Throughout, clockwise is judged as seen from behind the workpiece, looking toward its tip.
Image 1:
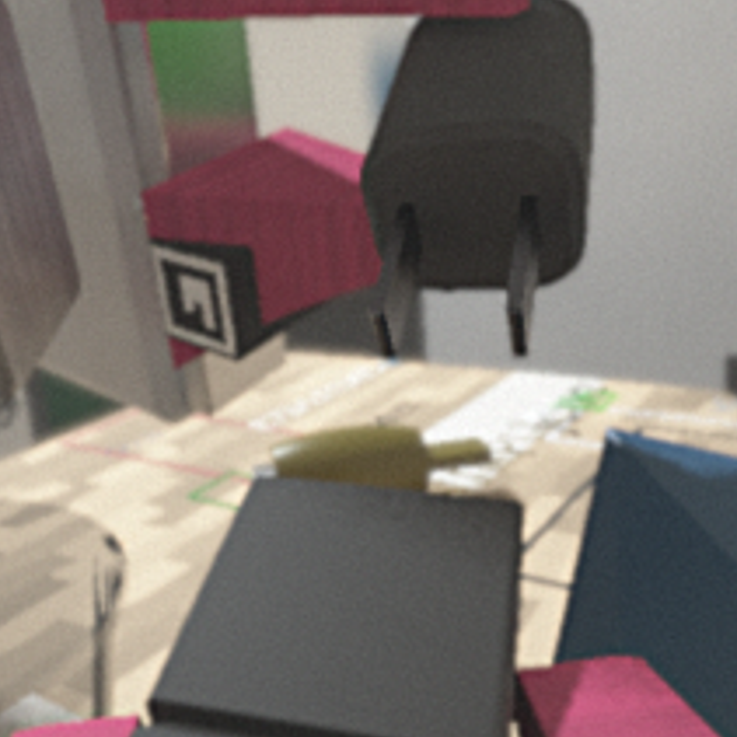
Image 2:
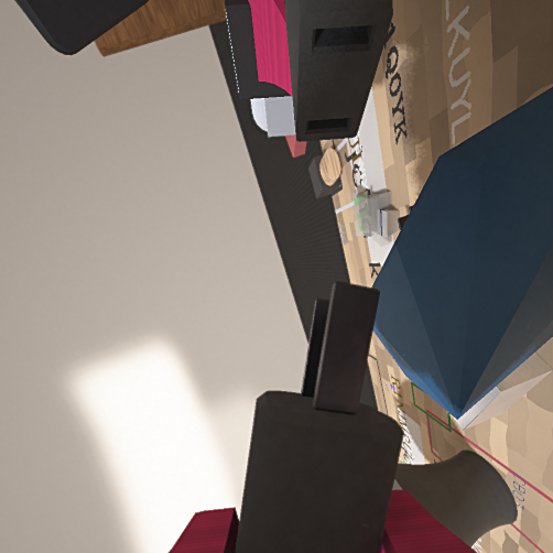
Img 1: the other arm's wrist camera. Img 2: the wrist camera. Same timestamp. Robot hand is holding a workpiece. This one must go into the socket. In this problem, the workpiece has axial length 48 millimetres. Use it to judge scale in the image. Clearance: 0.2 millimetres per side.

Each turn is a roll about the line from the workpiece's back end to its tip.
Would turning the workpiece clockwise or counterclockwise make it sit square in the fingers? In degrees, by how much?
counterclockwise, 5 deg
